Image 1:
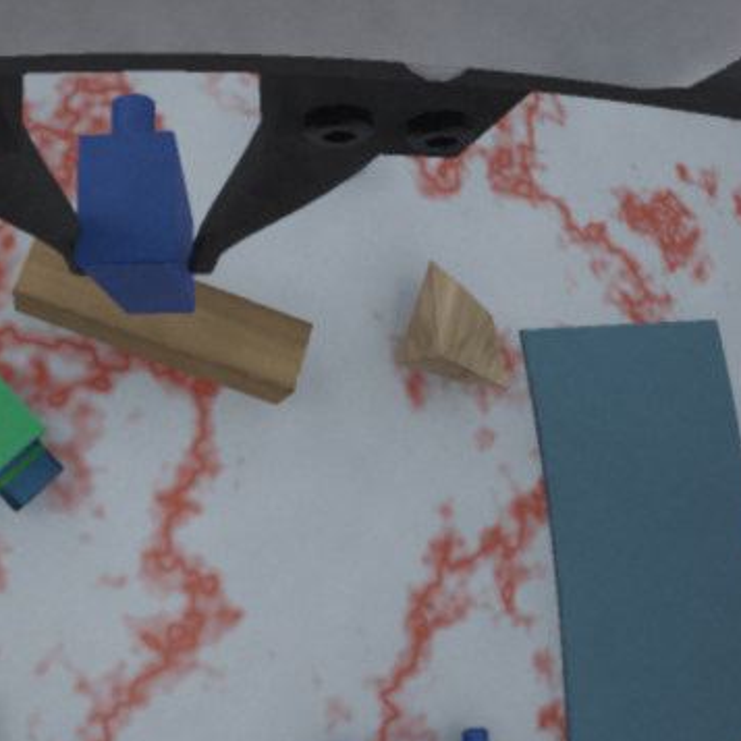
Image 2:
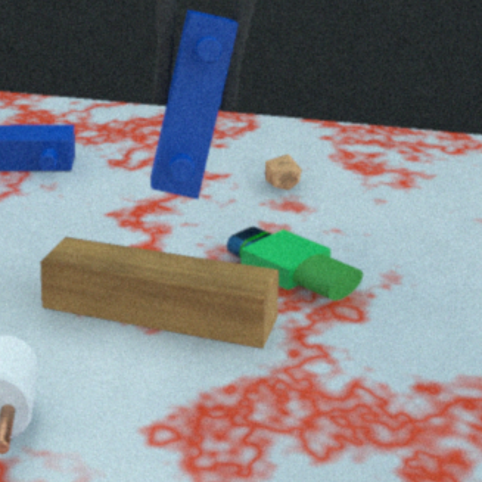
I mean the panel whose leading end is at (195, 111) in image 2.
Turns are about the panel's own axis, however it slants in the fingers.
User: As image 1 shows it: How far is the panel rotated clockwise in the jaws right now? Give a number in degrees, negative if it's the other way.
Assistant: -7
